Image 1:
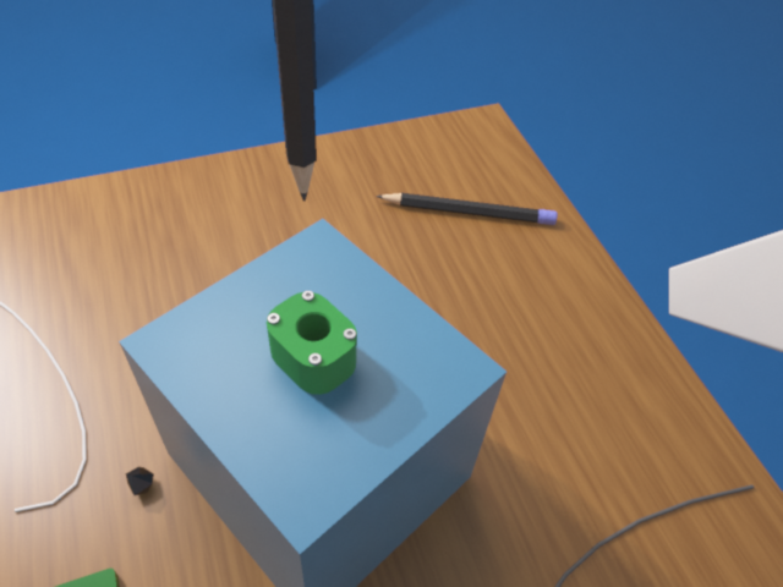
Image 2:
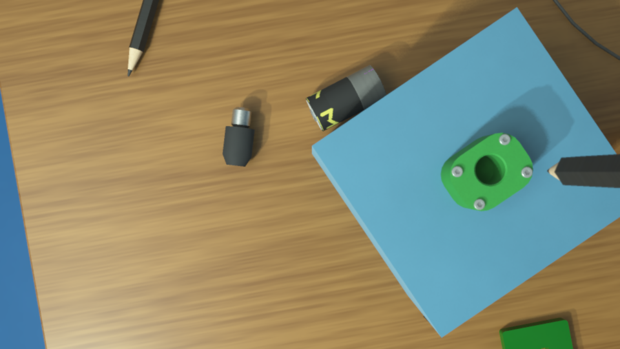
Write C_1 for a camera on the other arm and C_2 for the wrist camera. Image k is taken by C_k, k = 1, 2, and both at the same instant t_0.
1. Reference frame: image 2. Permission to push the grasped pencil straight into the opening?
Yes. It's lined up and straight, so slide it straight in.
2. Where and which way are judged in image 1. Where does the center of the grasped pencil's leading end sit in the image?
x=304, y=200
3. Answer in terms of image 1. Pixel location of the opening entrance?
x=314, y=326
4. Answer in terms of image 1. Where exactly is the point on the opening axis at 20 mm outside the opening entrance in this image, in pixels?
x=312, y=298
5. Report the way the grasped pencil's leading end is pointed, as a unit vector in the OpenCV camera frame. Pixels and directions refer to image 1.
[-0.05, 0.63, 0.78]
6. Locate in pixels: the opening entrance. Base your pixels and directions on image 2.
x=490, y=169
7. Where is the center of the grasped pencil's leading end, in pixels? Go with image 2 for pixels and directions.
x=548, y=170
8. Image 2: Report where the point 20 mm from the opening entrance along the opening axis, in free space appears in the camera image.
x=503, y=169
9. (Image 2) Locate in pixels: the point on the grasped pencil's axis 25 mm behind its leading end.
x=576, y=170
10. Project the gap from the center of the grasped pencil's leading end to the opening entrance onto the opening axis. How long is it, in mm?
75.4 mm
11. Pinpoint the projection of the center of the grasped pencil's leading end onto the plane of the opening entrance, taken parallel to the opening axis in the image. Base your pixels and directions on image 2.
x=490, y=171
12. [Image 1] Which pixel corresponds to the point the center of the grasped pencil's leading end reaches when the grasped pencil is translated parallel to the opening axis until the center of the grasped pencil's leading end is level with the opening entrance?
x=311, y=326
